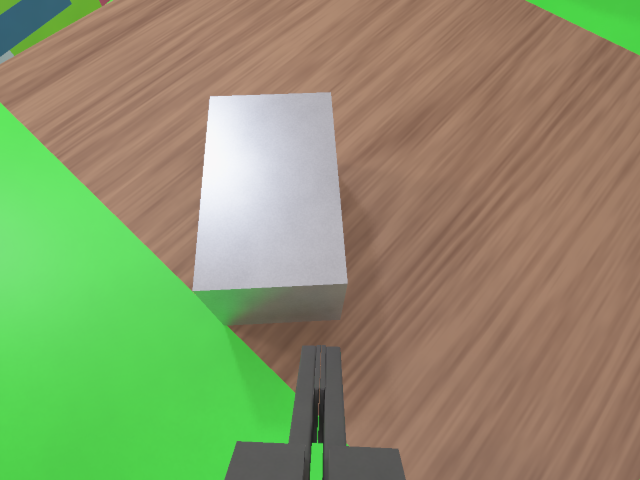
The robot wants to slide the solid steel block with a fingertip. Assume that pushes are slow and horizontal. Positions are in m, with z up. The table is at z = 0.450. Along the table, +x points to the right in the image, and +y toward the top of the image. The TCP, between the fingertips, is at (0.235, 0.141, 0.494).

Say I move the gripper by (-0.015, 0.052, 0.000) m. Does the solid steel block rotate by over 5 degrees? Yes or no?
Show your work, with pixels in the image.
The push goes from (320, 368) to (287, 244).
In the image, it goes mostly up.
The center of mass is at (276, 210). Projected to the push's height, it's at (273, 193).
The push's line passes through the center of mass.
Pushing up, through the center of mass, slides it with almost no turn.
Answer: No
